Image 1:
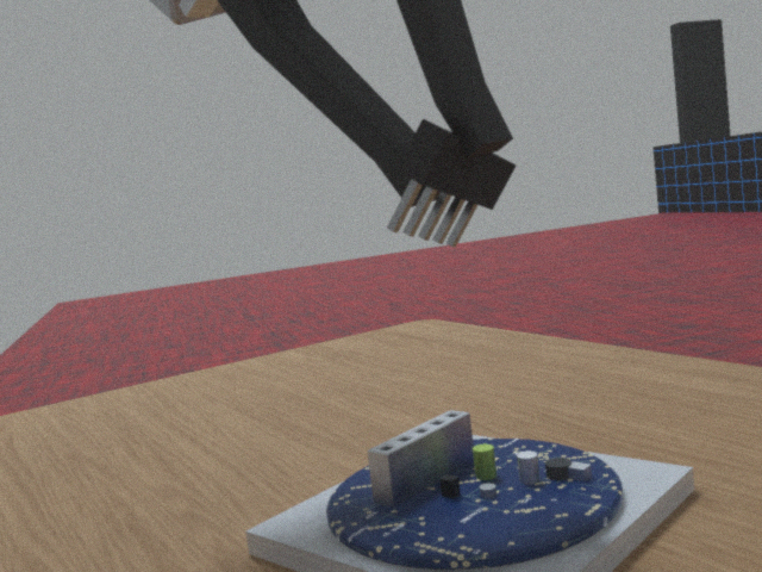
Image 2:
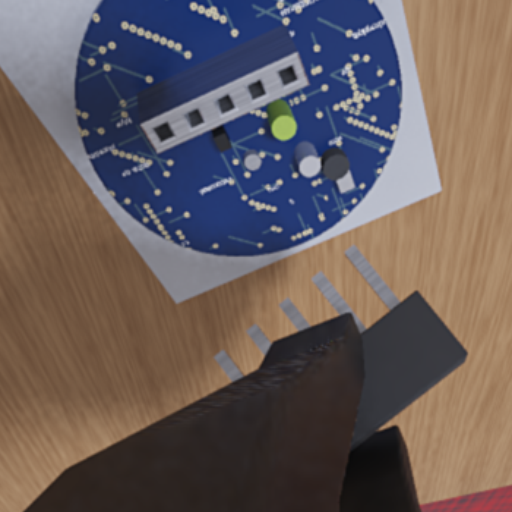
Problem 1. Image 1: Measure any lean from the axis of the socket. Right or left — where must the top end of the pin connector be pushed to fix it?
It must be pushed to the left.

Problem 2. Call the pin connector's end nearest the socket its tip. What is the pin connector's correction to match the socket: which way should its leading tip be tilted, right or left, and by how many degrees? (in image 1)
Right, 34 degrees

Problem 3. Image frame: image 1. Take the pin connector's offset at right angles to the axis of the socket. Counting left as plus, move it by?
7 mm

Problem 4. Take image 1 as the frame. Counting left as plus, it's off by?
-7 mm

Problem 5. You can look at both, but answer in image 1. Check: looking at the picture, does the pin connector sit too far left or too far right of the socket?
Too far right

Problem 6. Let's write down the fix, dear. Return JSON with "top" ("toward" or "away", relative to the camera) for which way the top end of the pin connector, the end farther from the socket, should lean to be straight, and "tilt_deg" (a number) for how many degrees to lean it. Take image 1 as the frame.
{"top": "away", "tilt_deg": 7}

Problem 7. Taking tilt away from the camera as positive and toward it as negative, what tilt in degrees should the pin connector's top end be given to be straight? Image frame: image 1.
+7°

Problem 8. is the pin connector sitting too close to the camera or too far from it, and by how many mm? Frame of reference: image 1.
too close to the camera, 7 mm
